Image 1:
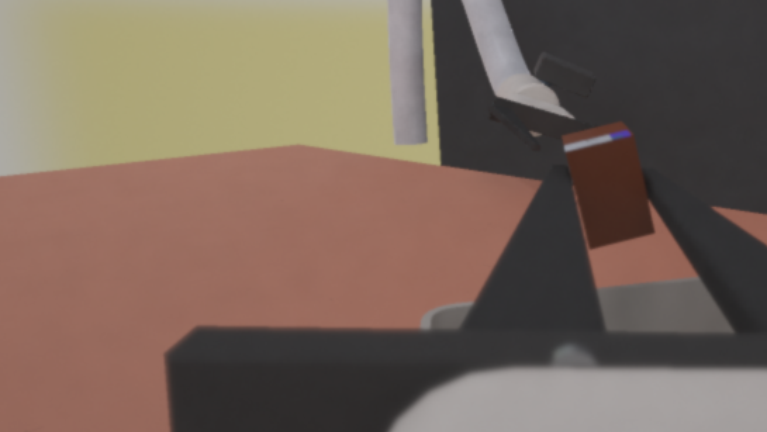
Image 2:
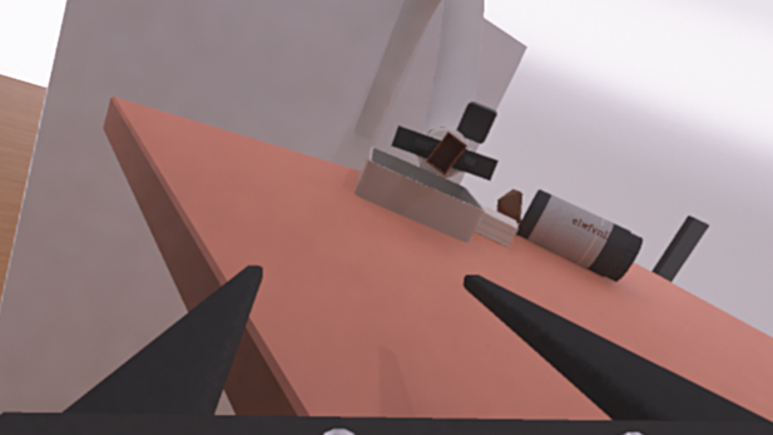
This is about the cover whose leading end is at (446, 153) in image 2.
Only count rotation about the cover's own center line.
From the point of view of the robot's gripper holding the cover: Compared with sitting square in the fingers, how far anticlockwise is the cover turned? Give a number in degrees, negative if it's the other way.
17
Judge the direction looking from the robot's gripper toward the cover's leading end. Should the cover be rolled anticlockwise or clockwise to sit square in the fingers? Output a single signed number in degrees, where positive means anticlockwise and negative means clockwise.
-17
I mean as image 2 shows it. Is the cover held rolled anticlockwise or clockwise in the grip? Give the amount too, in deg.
17 degrees clockwise
